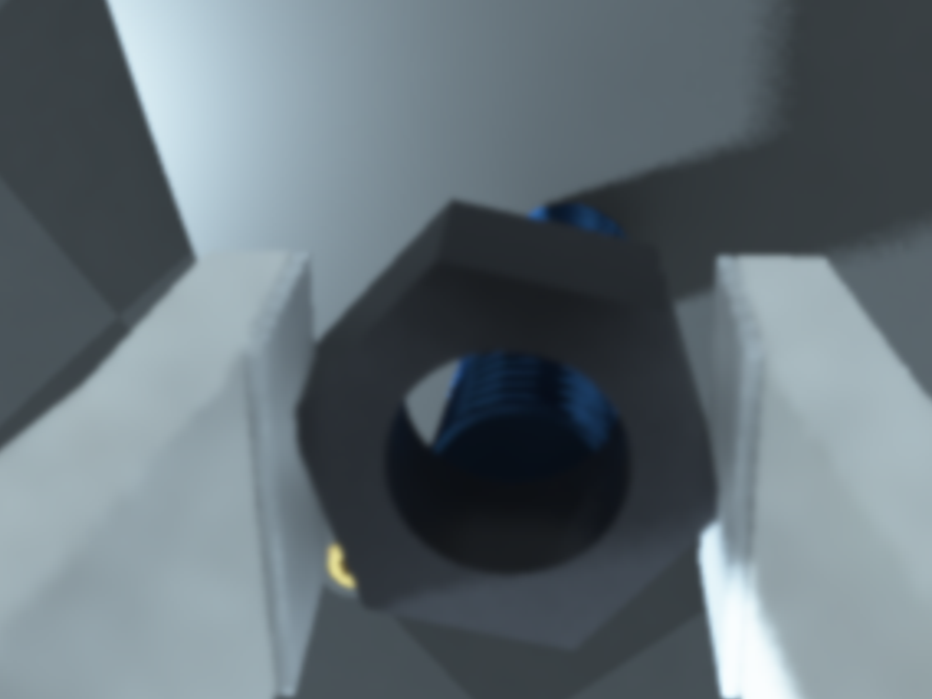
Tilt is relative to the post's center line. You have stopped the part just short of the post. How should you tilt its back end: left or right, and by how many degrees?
Left, 3.9°
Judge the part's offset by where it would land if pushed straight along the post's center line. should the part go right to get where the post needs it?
yes
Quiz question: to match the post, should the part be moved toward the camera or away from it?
Away from it
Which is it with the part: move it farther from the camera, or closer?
Move it farther from the camera, 10.4 mm.
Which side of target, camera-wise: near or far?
Near.
